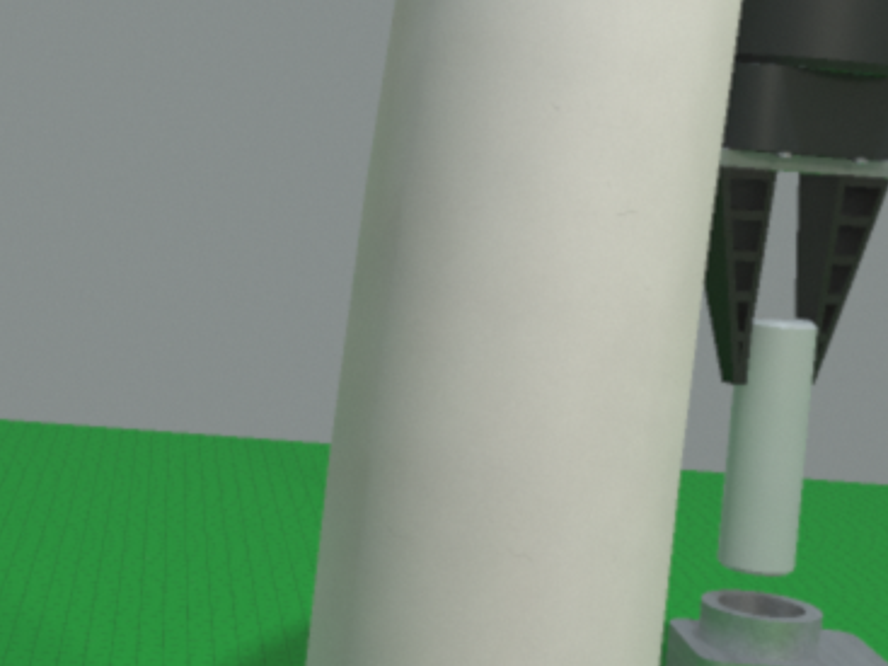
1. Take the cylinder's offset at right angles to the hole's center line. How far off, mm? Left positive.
3.1 mm
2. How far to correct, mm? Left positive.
-3.1 mm
